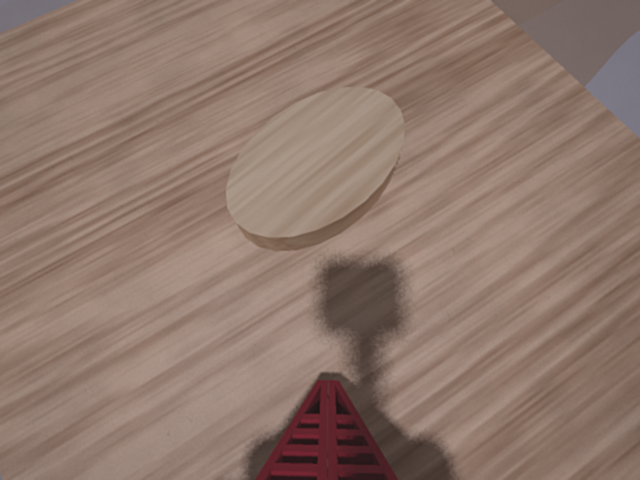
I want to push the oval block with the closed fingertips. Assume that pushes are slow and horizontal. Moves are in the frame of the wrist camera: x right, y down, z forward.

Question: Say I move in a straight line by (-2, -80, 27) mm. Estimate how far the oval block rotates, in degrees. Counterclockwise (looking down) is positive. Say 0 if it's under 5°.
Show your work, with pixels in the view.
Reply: The push goes from (327, 397) to (322, 210).
In the view, it goes mostly up.
The center of mass is at (318, 167).
The push's line passes through the center of mass.
Pushing up, through the center of mass, slides it with almost no turn.
Answer: 0
